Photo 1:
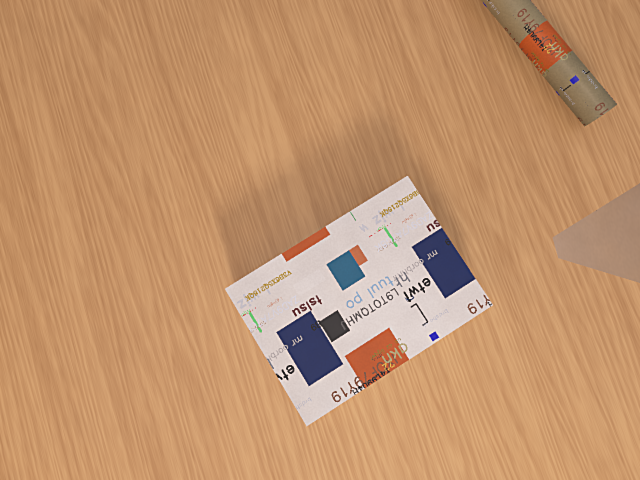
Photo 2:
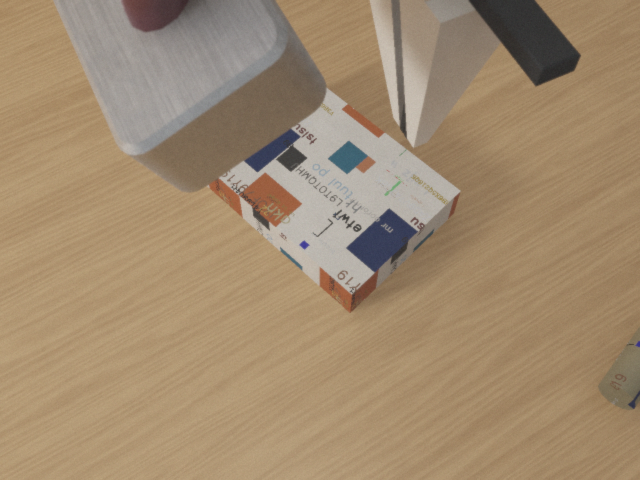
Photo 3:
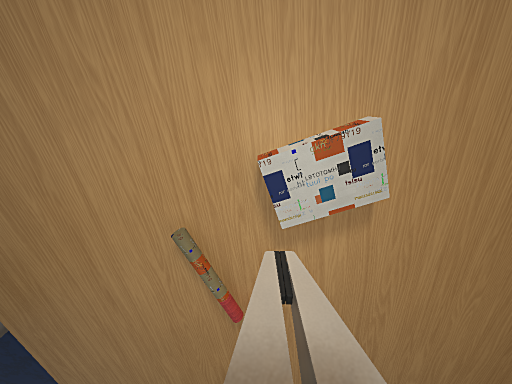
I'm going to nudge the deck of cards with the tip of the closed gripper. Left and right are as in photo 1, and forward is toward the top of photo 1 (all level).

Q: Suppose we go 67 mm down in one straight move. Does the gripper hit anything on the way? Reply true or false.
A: false
